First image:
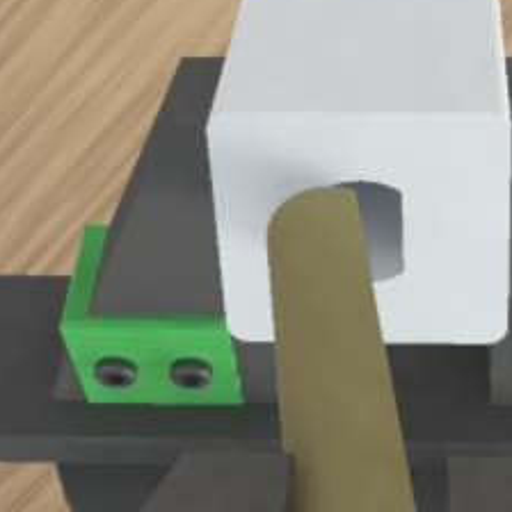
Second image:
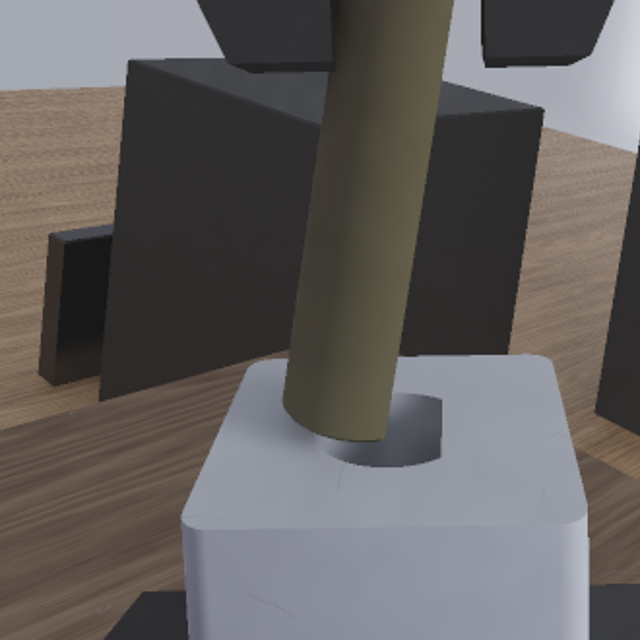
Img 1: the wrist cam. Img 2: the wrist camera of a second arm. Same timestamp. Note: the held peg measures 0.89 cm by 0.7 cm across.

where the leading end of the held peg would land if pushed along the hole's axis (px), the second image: (349, 421)
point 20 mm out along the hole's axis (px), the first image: (345, 453)
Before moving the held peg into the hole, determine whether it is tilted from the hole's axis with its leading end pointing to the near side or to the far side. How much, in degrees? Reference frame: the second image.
1° to the far side
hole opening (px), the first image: (362, 232)
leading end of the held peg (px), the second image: (349, 410)
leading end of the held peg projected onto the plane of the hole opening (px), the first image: (324, 223)
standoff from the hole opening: 0.8 mm
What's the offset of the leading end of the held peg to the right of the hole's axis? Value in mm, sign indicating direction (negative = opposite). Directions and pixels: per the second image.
-2.8
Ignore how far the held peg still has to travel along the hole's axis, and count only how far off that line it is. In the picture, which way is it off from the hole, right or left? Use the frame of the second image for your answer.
left
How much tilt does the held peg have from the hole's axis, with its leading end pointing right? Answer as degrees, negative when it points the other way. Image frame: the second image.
-10
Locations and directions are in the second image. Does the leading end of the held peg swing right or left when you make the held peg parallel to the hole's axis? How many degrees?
10° right
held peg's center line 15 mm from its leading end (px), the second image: (382, 190)
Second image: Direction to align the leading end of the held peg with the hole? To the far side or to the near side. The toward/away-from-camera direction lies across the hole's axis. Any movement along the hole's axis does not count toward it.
near side
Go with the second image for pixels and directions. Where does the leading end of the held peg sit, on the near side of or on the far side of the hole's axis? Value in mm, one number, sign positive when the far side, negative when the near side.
1.2
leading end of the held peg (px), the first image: (323, 229)
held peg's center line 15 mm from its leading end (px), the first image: (346, 385)
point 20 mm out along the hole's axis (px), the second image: (382, 123)
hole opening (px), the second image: (393, 427)
